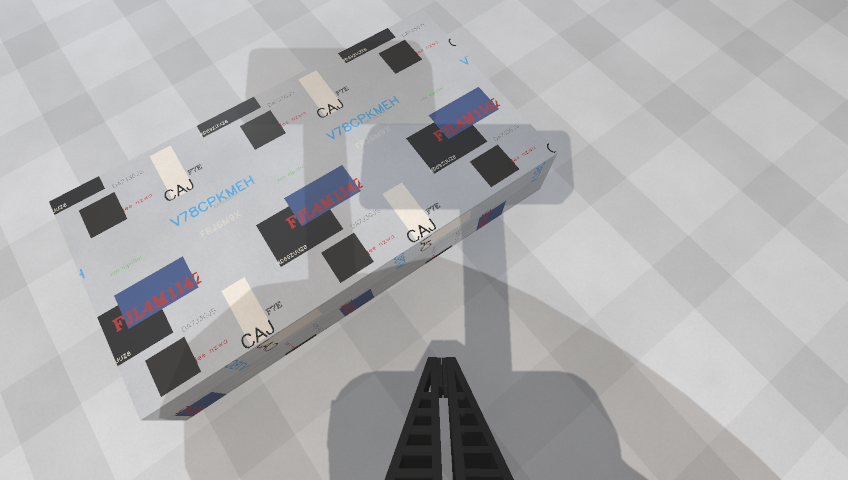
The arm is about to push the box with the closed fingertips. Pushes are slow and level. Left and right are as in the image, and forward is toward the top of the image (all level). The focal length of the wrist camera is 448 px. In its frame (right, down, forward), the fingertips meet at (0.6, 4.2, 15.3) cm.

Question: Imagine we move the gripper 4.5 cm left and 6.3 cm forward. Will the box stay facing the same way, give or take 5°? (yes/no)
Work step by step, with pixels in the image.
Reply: The push goes from (441, 362) to (323, 198).
In the image, it goes mostly up.
The center of mass is at (316, 194).
The push's line passes through the center of mass.
Pushing up, through the center of mass, slides it with almost no turn.
Answer: yes
